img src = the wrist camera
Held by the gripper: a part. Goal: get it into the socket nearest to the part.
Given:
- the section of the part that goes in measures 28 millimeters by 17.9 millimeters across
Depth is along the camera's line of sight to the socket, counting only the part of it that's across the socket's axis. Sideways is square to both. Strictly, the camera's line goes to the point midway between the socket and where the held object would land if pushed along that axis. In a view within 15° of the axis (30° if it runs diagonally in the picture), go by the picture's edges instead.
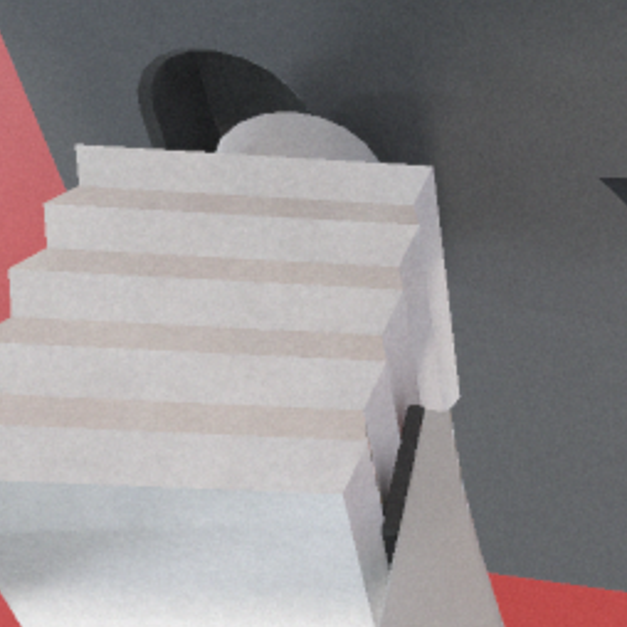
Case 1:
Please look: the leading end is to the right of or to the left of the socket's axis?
Right

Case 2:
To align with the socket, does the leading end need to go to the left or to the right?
Left

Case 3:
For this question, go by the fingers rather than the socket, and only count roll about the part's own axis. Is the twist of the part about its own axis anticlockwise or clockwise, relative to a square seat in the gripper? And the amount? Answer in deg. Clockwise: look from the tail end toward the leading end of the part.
0 deg

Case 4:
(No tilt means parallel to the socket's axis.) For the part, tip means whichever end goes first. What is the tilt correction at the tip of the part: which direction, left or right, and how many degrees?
Right, 7°

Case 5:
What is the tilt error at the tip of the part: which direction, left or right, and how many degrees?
Left, 7°

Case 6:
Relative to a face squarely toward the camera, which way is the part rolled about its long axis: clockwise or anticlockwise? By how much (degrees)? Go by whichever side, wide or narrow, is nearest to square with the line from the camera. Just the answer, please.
Anticlockwise, 21 deg

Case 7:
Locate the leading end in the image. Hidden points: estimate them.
(312, 208)

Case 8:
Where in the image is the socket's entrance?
(241, 161)

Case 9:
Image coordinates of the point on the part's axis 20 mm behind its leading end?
(268, 341)

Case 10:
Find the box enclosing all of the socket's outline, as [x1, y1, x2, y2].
[146, 56, 328, 253]

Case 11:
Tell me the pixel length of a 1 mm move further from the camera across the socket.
6.0

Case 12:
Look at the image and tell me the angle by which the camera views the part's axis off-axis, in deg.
45 deg

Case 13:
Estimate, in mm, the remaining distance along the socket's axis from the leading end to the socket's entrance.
4.3 mm

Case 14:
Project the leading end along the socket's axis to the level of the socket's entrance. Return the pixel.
(325, 183)
